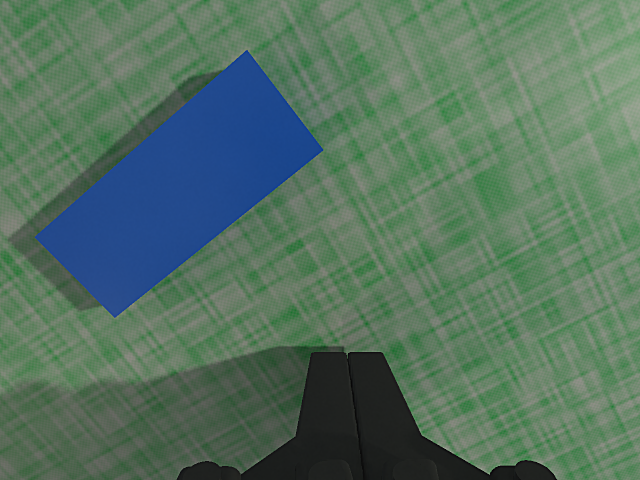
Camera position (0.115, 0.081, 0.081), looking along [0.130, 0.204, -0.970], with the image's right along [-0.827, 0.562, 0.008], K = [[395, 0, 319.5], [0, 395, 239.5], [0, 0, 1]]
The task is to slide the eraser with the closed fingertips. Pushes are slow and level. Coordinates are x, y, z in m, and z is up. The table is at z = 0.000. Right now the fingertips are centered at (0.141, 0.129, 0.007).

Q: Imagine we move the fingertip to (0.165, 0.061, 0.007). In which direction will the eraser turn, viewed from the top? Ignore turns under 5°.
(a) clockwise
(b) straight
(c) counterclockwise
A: a

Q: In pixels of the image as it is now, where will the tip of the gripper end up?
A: (40, 206)

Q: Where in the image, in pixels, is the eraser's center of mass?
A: (185, 190)
